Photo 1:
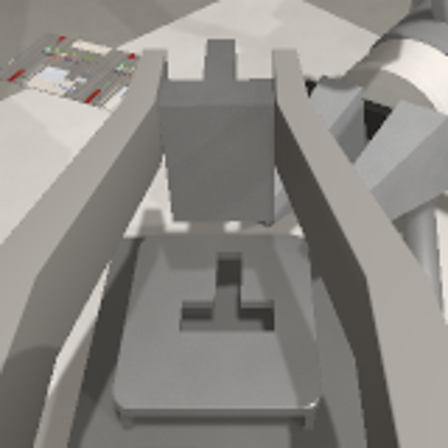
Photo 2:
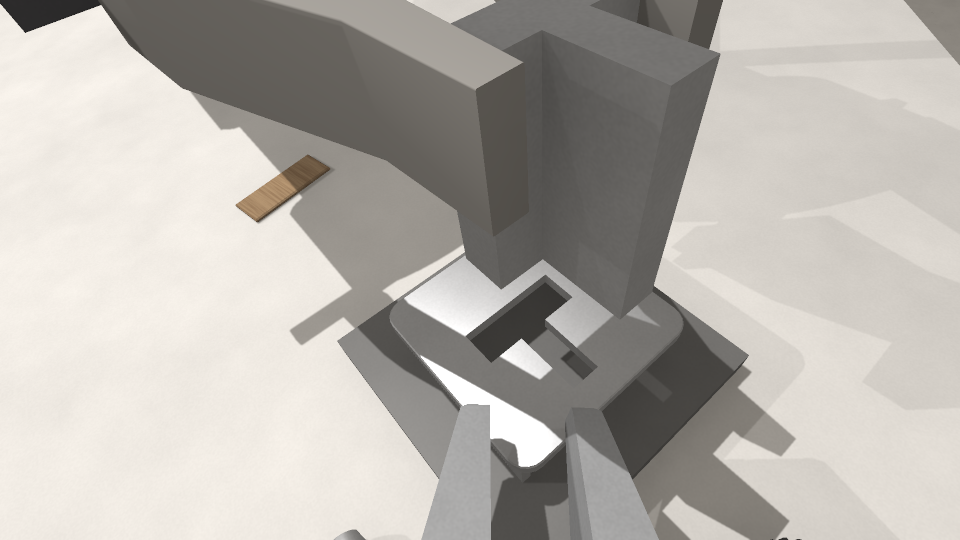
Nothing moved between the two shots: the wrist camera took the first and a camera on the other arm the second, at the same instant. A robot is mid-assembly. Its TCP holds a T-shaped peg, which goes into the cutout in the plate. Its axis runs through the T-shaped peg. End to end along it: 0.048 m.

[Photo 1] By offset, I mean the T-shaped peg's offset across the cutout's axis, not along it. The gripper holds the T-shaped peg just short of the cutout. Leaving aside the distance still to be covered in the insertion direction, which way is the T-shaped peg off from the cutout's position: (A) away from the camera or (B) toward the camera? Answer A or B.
A
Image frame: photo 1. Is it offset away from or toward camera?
Away
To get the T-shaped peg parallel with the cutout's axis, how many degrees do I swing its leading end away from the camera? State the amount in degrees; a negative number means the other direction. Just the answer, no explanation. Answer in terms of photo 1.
-1
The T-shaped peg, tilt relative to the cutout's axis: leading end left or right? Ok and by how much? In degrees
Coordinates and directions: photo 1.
1° right
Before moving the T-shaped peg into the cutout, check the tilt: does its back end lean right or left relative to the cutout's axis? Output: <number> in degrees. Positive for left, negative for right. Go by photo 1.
1
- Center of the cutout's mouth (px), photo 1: x=228, y=289
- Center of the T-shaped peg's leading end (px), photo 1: x=225, y=183
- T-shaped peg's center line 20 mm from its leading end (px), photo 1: x=222, y=139
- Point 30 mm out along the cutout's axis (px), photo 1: x=226, y=231
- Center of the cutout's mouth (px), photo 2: x=544, y=338
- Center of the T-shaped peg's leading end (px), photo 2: x=574, y=259
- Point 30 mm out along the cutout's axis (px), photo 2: x=544, y=277
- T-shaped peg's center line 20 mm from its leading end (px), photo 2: x=579, y=186
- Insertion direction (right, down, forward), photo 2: [0.09, 0.60, 0.80]
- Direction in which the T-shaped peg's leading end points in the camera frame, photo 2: [0.09, 0.62, 0.78]
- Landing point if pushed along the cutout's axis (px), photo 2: x=565, y=356
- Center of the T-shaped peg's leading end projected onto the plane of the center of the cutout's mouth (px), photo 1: x=227, y=269
